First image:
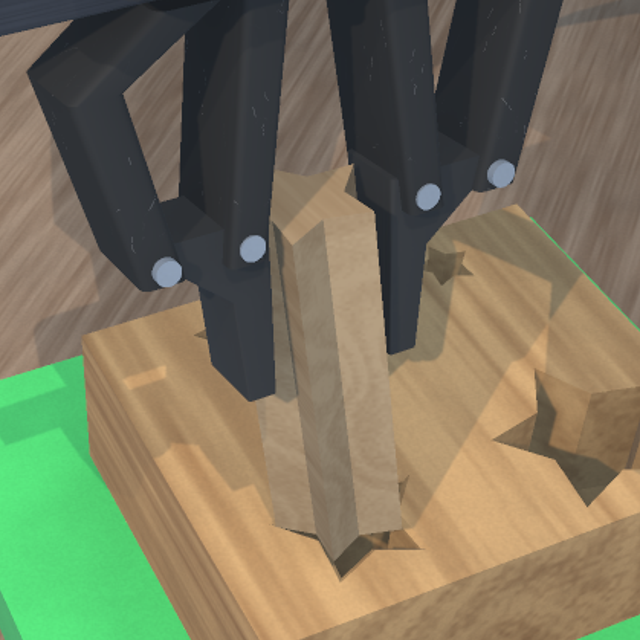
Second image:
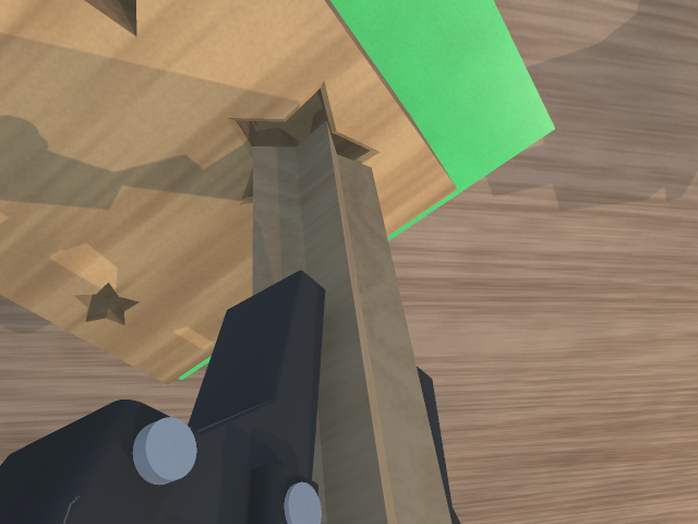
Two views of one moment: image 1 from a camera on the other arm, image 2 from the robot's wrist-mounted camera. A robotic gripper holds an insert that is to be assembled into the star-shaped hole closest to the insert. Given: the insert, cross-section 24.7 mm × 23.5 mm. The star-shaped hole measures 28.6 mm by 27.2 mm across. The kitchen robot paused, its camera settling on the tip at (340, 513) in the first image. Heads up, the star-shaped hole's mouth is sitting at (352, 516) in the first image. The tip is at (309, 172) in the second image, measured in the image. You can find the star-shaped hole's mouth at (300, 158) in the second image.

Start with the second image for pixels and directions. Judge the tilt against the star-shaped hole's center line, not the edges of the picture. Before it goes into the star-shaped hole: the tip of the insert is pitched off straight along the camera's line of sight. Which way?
Toward the lens
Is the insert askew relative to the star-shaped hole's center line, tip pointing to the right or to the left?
Right
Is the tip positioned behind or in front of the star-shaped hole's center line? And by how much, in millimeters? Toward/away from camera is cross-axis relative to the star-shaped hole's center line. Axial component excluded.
Behind, 2.5 mm
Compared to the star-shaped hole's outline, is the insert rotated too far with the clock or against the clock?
against
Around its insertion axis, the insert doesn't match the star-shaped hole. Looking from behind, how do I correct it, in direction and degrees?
Clockwise by 2°
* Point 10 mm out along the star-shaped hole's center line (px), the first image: (356, 483)
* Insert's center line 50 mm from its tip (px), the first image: (315, 313)
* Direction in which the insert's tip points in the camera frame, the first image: [0.17, 0.75, 0.64]
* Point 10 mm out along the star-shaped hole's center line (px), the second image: (306, 183)
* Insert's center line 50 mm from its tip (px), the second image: (332, 394)
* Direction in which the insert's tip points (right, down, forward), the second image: [-0.12, -0.75, 0.66]
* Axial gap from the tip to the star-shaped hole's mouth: 2.1 mm
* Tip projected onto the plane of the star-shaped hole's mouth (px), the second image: (308, 167)
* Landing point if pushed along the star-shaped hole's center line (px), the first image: (339, 520)
